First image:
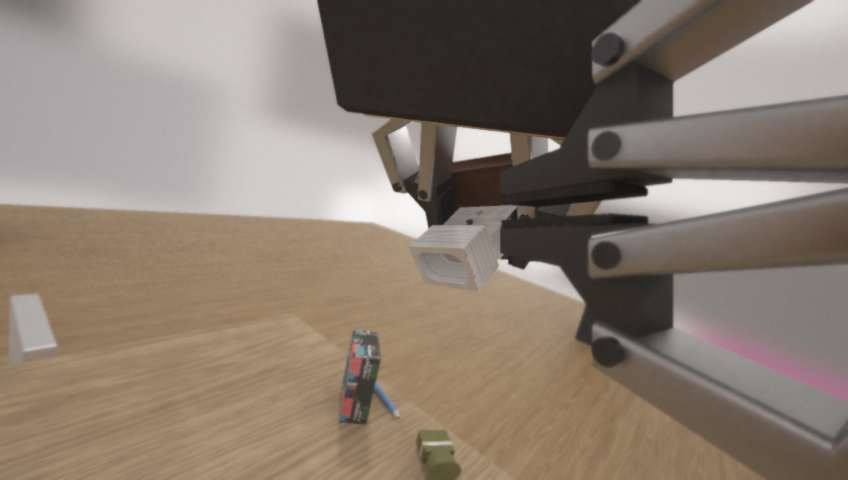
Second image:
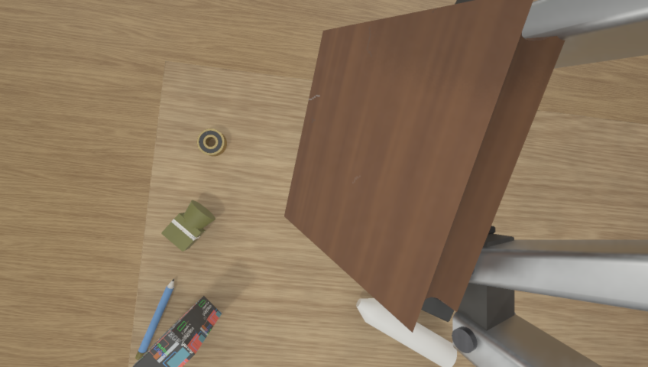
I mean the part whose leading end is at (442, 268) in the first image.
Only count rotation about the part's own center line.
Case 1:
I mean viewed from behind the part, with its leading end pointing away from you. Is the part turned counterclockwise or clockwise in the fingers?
clockwise
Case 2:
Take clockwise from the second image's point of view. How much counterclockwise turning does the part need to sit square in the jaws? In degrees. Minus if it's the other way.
18
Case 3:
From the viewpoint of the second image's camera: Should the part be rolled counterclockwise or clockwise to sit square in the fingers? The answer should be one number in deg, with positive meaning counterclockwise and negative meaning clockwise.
18
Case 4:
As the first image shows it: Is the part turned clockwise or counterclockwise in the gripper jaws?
counterclockwise
